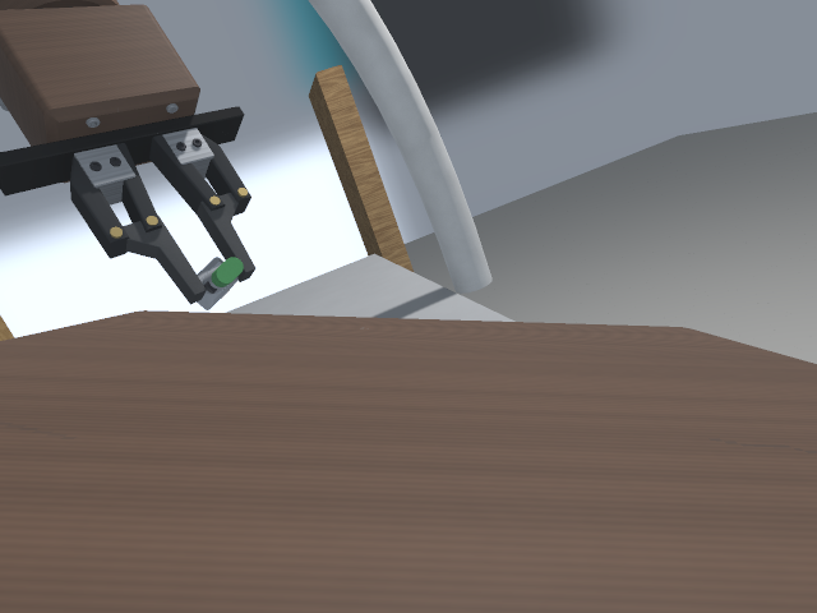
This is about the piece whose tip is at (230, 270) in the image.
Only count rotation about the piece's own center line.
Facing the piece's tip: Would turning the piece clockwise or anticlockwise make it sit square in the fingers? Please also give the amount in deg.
Clockwise, 20°
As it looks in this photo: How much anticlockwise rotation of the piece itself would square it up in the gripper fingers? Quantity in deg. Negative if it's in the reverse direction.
-20
